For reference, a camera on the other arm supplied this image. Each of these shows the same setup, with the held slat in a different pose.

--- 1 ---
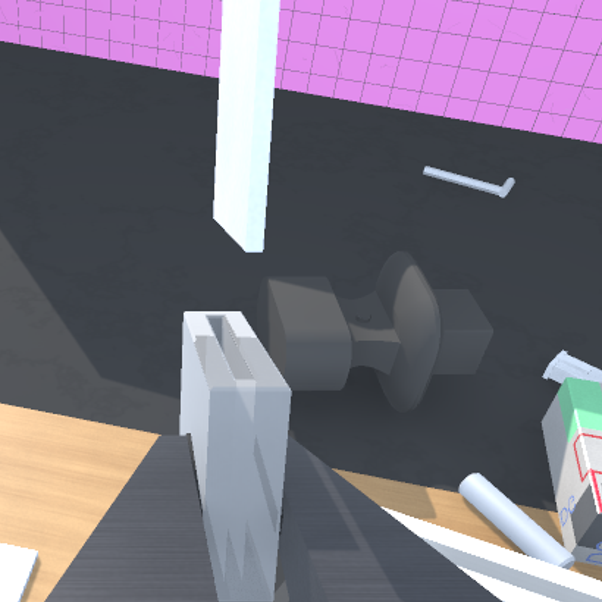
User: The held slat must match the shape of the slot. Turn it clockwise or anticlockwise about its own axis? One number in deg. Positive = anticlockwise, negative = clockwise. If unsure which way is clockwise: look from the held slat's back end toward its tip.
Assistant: 0
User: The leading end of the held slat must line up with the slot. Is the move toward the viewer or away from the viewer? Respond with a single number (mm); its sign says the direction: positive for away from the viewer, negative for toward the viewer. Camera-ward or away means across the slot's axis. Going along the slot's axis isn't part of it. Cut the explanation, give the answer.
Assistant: 0.0
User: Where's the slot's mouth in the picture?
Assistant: [228, 342]
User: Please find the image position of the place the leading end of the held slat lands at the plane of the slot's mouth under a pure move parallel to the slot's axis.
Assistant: [228, 342]

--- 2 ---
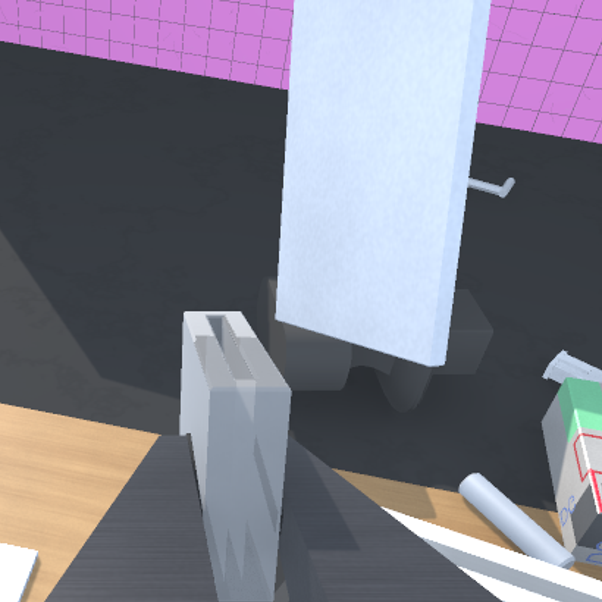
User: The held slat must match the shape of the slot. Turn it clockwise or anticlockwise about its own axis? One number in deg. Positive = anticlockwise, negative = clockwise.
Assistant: -19
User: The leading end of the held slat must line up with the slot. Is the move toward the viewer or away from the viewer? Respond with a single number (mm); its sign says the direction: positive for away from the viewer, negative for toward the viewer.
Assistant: 8.3
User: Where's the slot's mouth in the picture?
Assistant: [228, 342]
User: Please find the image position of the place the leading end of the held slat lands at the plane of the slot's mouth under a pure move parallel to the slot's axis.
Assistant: [345, 364]

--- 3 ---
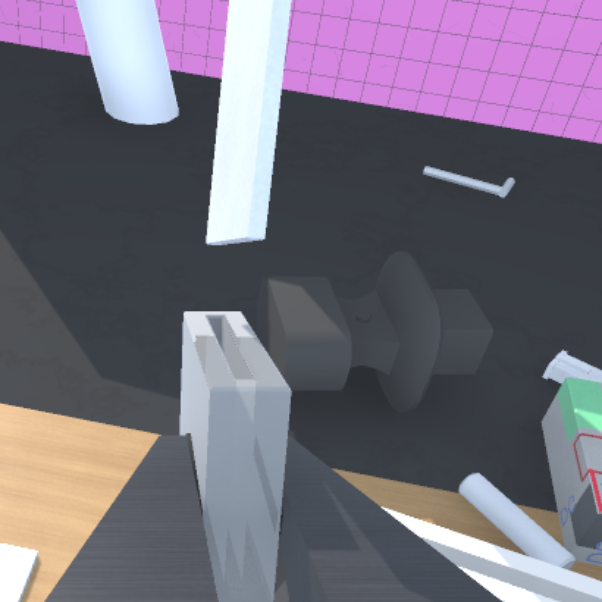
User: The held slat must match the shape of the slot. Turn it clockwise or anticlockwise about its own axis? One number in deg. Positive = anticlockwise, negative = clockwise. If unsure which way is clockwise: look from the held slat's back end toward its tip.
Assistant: -2
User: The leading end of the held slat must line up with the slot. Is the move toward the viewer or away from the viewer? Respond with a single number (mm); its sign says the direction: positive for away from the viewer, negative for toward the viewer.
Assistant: -2.7
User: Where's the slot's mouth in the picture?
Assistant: [228, 342]
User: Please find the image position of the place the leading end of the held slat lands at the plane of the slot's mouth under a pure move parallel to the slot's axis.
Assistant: [225, 338]

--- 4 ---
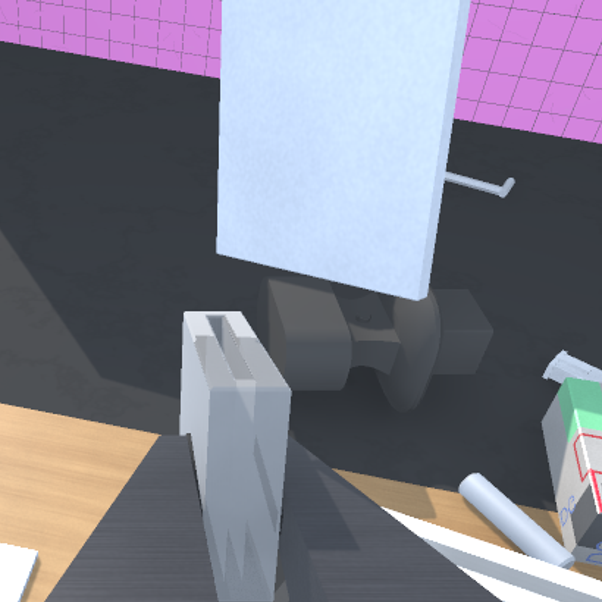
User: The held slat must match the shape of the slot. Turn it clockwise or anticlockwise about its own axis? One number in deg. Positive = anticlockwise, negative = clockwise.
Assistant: -39
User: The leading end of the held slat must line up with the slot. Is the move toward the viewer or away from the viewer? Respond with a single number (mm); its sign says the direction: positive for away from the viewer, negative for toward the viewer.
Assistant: 0.8
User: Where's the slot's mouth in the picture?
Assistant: [228, 342]
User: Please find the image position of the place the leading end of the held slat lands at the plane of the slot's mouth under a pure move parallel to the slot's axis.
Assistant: [304, 347]

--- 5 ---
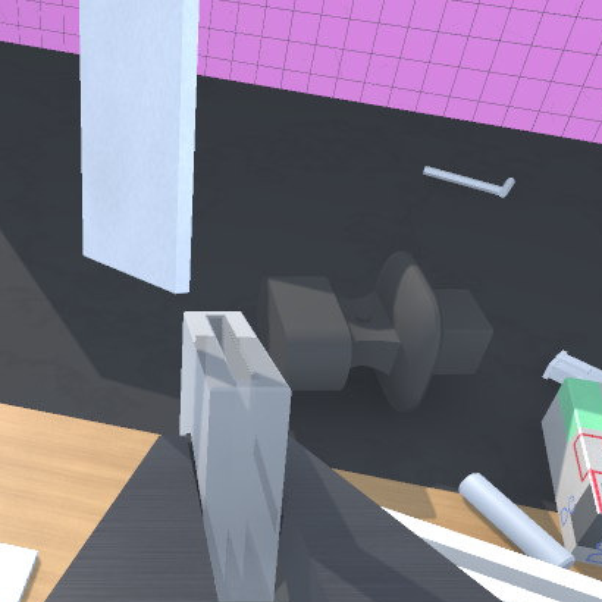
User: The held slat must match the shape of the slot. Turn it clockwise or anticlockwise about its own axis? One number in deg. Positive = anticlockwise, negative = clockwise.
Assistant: -23
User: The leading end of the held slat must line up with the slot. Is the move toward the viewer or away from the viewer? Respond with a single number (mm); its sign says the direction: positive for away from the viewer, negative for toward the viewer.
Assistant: -6.6
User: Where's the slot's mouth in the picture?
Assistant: [228, 342]
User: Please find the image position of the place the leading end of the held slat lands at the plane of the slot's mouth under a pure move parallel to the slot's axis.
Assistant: [129, 330]

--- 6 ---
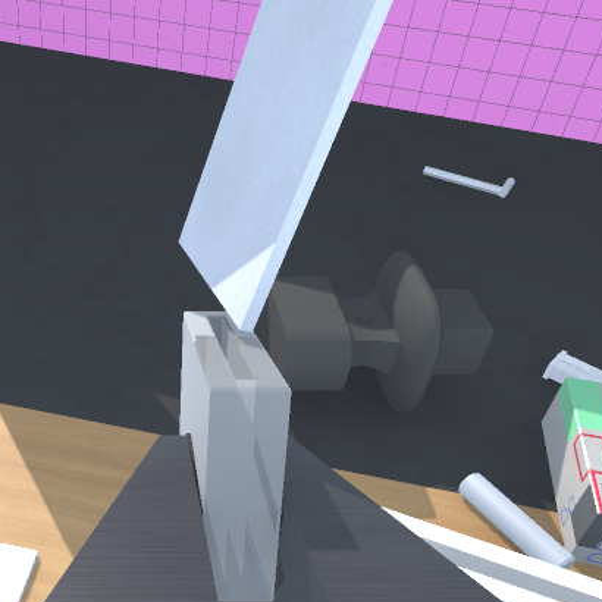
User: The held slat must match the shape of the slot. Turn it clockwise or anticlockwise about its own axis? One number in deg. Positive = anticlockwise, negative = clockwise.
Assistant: -13
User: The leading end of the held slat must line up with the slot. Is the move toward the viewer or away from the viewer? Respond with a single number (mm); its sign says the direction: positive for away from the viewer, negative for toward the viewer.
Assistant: -17.7
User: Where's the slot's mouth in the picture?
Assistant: [228, 342]
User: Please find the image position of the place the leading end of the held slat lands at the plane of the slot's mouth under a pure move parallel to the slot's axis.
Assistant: [209, 316]

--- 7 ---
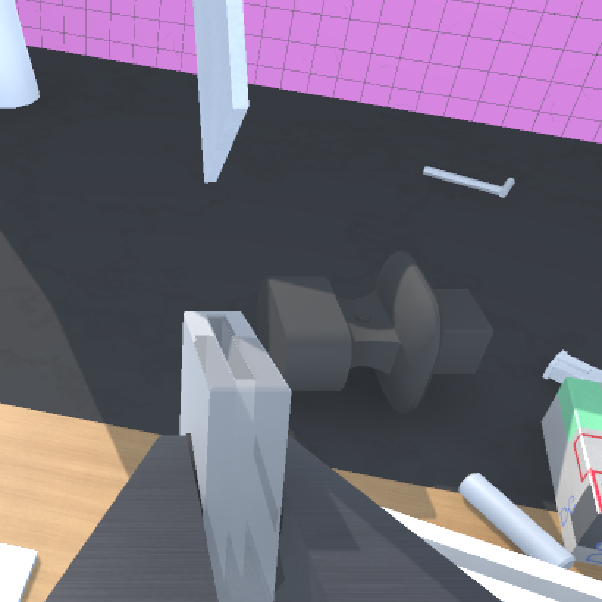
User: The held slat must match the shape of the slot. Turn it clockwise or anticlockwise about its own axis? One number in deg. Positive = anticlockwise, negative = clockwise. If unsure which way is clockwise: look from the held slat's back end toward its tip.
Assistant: -1
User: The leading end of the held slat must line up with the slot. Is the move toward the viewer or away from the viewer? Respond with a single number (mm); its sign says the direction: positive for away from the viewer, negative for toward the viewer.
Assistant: -15.3
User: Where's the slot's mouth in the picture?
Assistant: [228, 342]
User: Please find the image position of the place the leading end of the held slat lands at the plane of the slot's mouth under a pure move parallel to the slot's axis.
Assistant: [215, 319]

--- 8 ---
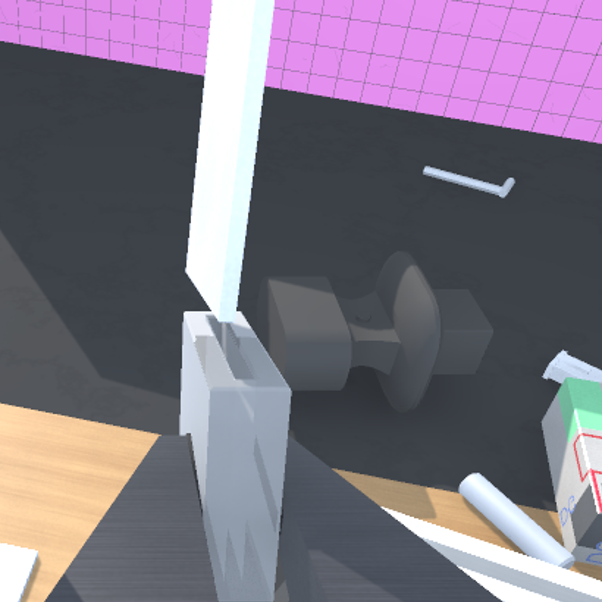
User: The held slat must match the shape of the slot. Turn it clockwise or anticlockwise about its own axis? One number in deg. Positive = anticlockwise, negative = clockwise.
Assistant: -2
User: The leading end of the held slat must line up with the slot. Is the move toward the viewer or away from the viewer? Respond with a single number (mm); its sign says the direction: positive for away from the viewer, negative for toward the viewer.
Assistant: -2.5
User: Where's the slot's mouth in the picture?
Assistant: [228, 342]
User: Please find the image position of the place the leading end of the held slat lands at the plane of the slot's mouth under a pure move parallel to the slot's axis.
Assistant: [205, 338]
